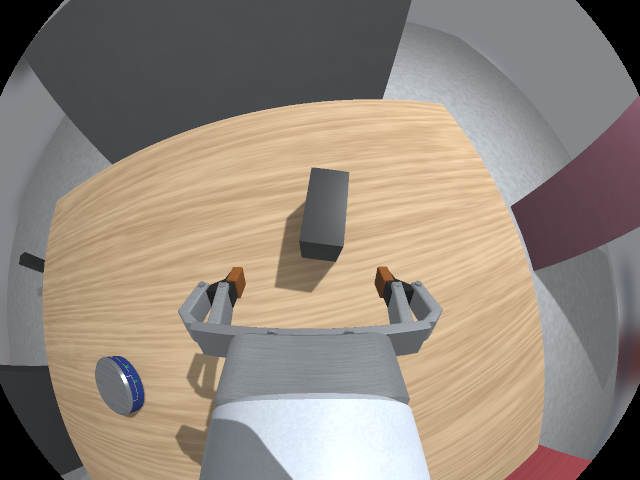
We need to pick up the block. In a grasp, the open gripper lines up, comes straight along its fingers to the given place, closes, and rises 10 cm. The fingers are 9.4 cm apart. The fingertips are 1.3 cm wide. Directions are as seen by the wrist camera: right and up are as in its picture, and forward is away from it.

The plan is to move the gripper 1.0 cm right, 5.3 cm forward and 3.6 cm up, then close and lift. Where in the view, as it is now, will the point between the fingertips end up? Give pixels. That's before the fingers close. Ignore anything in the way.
(323, 229)

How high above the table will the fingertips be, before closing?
5.6 cm

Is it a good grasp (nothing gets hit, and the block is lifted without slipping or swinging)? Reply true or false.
true

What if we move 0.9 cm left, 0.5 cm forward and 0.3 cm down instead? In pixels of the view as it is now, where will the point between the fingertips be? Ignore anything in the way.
(297, 279)

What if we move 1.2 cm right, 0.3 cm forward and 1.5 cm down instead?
(326, 296)
